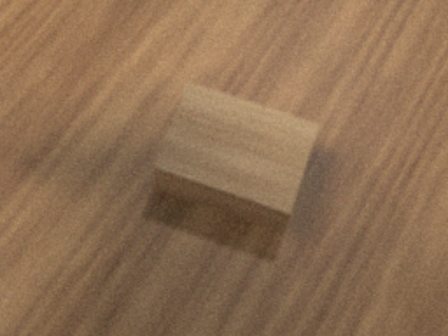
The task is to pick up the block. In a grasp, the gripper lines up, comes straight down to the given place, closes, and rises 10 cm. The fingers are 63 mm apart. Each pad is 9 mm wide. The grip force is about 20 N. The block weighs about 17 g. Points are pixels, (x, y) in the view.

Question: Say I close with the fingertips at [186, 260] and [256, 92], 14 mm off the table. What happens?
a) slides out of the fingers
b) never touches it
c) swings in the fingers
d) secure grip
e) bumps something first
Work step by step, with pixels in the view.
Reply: Way in: clear.
The fingers overlap it by 5 mm from their tips.
Width at the pads: 32 mm
Once gripped, the pads press on it head-on.
Weight: about 17 g
Center of mass: [235, 156], 1 mm horizontally from the middle of where it's gripped
The pads can hold that.
Answer: d
